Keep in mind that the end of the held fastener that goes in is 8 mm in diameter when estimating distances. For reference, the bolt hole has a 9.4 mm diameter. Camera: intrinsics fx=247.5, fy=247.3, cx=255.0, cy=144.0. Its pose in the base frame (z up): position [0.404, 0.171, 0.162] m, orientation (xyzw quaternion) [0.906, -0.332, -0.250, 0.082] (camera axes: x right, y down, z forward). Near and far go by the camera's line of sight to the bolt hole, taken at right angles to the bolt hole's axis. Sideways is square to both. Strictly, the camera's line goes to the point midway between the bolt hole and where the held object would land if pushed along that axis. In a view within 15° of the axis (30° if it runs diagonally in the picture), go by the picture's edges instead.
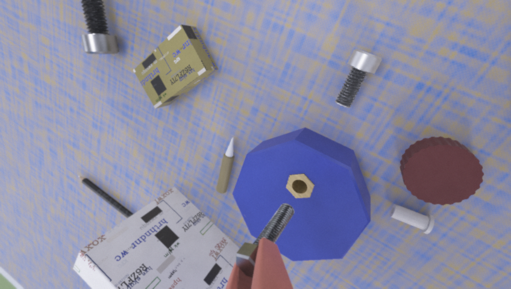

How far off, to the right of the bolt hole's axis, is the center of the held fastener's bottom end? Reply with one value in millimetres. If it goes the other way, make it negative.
0.1
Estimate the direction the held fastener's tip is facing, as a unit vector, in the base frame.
[0.24, 0.01, -0.97]
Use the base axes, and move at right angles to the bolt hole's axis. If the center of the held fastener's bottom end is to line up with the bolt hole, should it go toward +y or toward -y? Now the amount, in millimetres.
0.1 mm +y
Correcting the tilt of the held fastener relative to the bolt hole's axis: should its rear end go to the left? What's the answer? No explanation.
no
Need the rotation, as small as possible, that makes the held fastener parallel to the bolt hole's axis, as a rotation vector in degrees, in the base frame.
[-1, 14, 0]
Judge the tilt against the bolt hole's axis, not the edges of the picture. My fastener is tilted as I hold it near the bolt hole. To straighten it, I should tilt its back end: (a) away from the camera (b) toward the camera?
b
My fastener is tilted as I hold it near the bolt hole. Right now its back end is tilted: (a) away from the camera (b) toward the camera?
a
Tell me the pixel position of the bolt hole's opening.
(299, 186)
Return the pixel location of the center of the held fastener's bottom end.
(287, 209)
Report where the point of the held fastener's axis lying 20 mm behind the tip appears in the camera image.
(268, 236)
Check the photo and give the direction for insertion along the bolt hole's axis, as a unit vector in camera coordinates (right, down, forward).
[0.40, -0.31, 0.86]
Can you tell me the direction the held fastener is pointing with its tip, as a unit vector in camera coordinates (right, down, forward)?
[0.53, -0.45, 0.72]
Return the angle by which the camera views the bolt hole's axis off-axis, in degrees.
31
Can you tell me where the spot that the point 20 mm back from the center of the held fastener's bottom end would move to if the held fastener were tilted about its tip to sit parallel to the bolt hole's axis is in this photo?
(275, 233)
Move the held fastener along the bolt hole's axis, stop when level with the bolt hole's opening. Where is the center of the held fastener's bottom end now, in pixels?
(299, 186)
